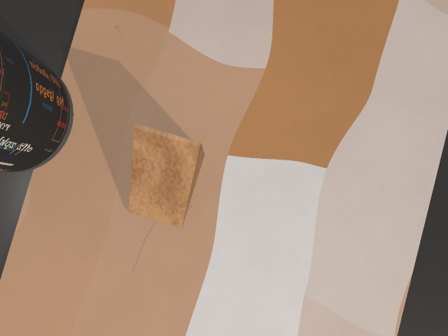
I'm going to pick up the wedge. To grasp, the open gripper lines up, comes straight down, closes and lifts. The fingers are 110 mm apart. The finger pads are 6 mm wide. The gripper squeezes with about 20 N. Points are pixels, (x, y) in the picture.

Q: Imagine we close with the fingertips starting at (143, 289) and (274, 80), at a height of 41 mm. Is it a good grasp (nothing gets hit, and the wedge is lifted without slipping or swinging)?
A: No
